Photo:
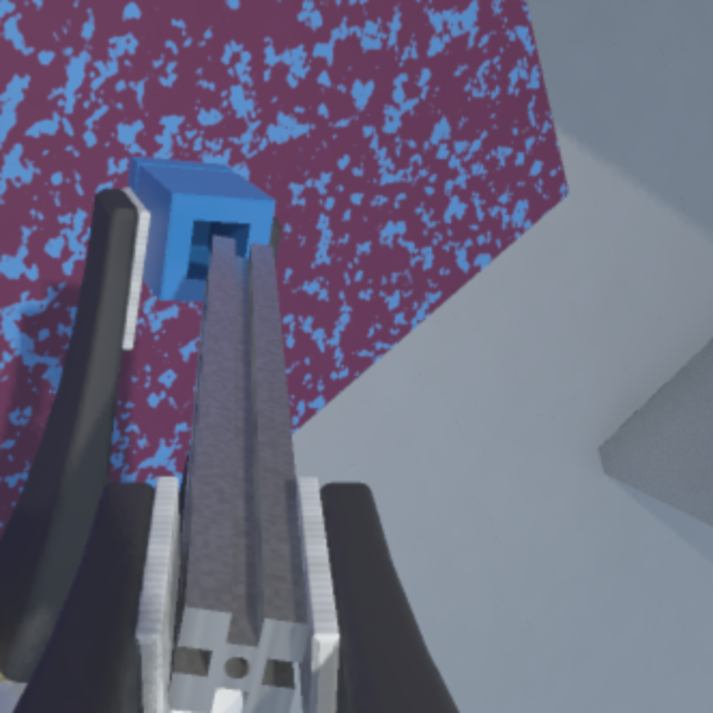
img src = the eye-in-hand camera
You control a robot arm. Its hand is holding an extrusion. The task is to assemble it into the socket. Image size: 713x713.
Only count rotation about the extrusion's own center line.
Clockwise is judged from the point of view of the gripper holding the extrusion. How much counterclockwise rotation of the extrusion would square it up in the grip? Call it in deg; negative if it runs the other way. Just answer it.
+10
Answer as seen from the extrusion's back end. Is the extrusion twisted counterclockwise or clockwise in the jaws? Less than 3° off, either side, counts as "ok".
Clockwise
